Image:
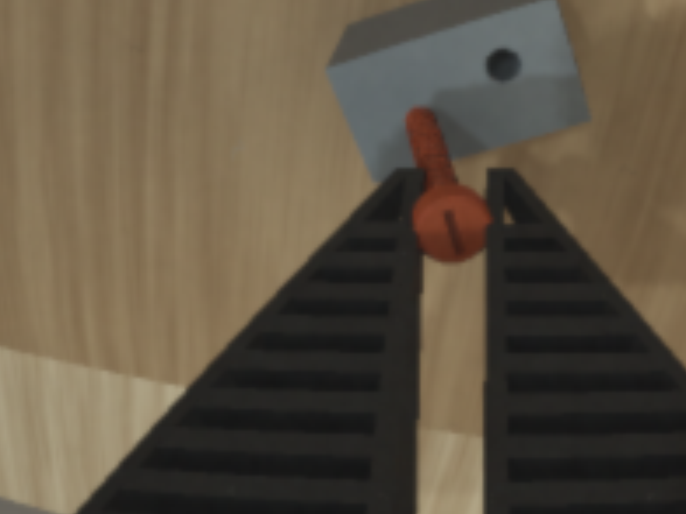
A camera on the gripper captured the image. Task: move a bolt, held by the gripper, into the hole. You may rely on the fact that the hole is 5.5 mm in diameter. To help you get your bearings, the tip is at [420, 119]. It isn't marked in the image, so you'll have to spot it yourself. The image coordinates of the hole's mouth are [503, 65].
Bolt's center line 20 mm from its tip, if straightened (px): [409, 179]
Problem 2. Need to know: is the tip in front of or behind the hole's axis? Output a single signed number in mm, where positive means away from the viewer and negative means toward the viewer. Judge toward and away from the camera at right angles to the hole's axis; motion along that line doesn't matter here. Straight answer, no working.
8.1
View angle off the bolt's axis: 24°
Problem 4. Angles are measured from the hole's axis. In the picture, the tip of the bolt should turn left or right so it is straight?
right
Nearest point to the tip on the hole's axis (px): [503, 77]
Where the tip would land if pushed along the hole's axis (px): [422, 106]
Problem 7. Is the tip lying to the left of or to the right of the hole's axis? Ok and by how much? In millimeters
12.2 mm left
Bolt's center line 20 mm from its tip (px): [437, 176]
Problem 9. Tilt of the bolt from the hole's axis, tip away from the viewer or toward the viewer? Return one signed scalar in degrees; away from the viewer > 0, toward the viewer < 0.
2
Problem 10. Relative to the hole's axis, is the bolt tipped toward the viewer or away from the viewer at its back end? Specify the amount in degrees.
2° toward
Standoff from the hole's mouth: 5.3 mm
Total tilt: 11°
